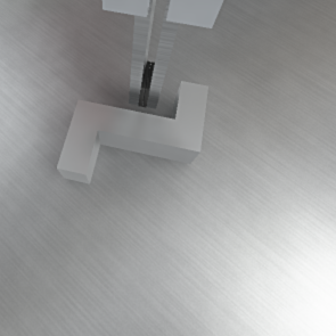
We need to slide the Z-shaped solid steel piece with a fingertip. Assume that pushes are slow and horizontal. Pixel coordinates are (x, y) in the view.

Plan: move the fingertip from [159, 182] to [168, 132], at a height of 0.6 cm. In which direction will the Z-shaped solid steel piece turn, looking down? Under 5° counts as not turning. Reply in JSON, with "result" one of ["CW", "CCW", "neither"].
{"result": "CCW"}
